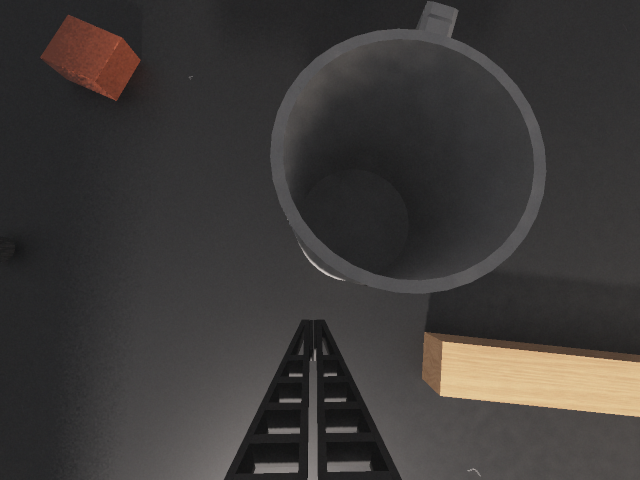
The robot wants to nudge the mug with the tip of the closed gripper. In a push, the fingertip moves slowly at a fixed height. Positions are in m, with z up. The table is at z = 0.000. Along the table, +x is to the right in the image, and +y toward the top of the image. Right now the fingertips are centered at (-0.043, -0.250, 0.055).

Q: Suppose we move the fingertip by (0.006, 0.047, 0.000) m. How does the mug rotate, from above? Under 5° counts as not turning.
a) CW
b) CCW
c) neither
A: a
